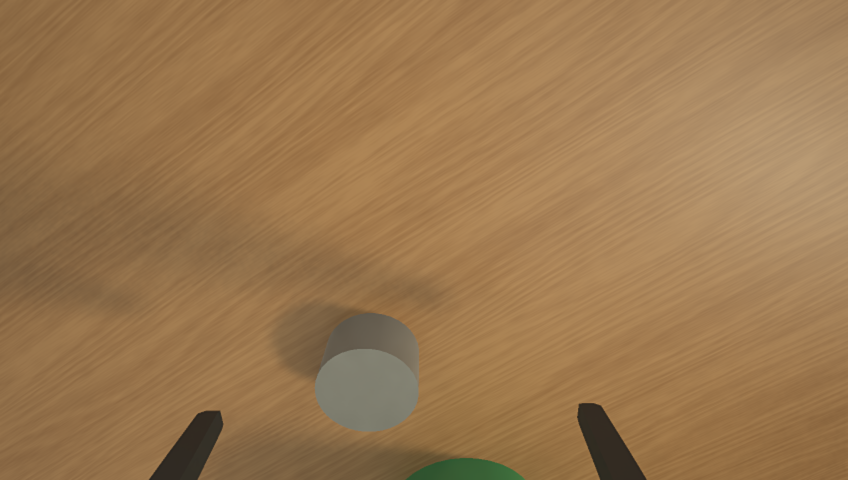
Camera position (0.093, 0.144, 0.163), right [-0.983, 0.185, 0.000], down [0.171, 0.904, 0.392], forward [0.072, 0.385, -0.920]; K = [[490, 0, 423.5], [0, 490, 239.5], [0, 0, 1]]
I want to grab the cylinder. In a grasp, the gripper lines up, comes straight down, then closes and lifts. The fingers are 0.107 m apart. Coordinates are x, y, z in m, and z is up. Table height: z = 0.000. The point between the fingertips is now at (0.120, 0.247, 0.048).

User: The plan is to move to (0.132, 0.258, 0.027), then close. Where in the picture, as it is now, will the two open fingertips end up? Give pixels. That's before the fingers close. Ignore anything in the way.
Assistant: (222, 402) and (526, 396)

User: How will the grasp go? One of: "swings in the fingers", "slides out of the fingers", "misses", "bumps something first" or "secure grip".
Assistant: misses

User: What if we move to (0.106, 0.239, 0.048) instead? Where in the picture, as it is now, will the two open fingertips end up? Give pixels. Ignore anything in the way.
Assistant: (258, 392) and (623, 384)

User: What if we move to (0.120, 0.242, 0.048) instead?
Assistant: (216, 405) and (576, 398)

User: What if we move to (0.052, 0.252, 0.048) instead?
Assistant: (445, 397) and (810, 390)
